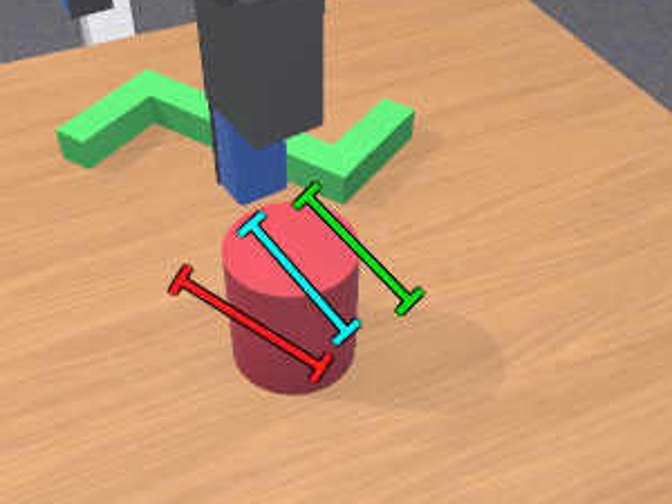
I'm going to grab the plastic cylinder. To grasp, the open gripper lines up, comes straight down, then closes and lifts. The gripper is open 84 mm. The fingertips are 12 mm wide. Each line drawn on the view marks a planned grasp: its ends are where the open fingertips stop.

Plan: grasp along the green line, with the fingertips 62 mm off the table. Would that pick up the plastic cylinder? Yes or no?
No
